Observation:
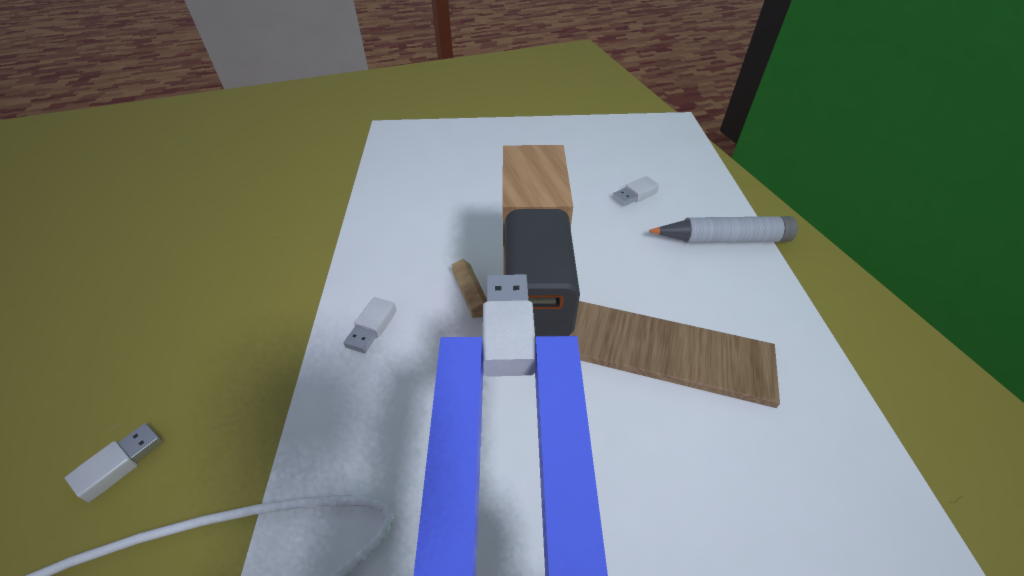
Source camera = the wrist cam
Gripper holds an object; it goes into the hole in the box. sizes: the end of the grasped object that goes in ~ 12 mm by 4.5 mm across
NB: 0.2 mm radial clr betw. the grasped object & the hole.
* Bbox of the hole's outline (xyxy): [523, 297, 560, 306]
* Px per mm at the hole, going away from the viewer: 1.9

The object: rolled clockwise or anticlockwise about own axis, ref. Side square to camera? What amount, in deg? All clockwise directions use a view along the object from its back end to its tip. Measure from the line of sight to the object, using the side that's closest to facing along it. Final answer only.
Clockwise, 1°
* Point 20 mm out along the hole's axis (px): [545, 350]

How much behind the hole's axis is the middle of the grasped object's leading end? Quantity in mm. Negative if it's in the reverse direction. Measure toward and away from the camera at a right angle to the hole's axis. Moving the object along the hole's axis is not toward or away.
-18
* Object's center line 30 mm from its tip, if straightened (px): [507, 361]
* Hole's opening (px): [542, 302]
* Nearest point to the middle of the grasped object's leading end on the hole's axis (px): [543, 316]
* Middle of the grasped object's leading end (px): [506, 279]

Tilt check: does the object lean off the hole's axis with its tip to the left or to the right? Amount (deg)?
Left, 1°

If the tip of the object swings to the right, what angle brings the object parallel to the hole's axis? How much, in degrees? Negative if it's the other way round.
1
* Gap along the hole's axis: 6 mm
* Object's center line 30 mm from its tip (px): [509, 361]
